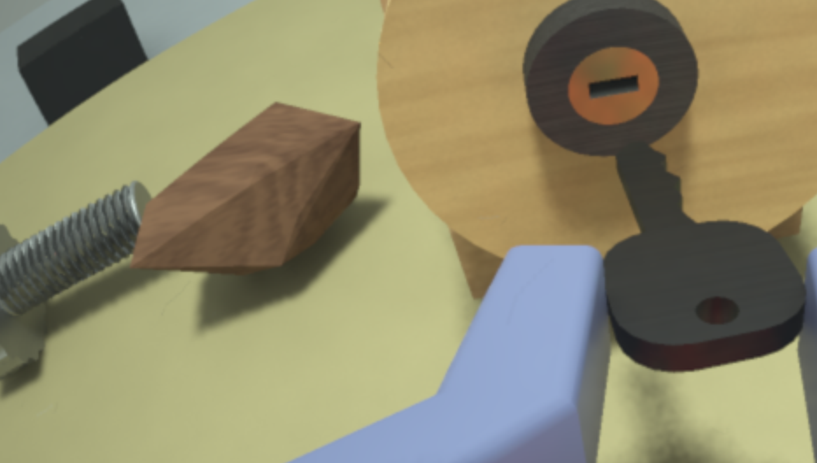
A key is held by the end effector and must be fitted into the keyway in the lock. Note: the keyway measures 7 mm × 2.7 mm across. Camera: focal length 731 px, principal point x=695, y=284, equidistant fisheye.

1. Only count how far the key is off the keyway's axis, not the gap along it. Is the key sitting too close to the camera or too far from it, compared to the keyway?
Too far
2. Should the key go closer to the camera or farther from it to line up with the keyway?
Closer
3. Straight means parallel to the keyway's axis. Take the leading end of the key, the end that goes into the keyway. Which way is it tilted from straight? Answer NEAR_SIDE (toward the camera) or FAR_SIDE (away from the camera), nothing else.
FAR_SIDE
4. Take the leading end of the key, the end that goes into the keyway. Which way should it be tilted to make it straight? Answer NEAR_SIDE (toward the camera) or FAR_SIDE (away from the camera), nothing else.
NEAR_SIDE
